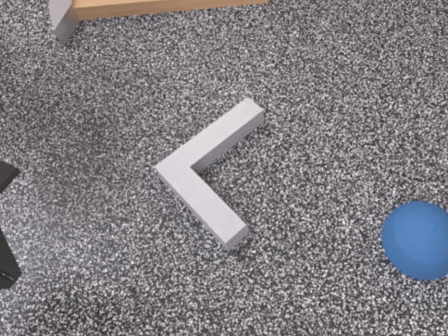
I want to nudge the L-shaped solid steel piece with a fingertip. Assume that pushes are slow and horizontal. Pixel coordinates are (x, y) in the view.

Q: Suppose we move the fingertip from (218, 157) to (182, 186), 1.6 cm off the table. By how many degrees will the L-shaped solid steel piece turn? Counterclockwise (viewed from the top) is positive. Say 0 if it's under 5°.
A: 0
